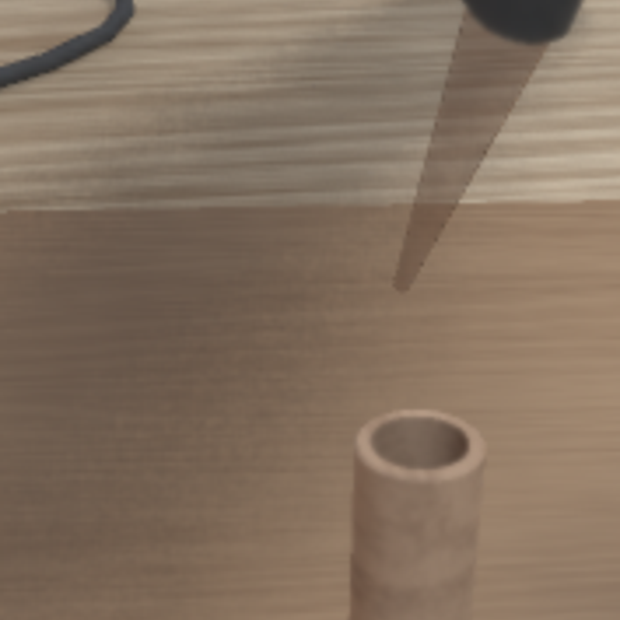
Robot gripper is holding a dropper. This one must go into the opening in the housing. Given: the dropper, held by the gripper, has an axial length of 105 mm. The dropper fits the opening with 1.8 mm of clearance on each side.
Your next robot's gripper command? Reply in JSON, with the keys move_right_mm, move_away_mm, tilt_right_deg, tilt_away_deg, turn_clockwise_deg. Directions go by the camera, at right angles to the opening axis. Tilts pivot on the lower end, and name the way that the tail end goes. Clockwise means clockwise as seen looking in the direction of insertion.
{"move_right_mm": 3.1, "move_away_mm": 10.2, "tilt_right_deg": -16, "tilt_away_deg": 13, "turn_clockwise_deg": 0}
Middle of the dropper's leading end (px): (400, 286)
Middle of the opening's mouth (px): (420, 442)
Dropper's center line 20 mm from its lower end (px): (464, 130)
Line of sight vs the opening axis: 57.7°
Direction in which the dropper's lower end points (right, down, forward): [-0.28, 0.61, 0.74]
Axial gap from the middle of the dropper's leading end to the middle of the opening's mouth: 26 mm
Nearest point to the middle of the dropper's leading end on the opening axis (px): (431, 245)
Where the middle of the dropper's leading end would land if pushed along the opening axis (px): (391, 488)
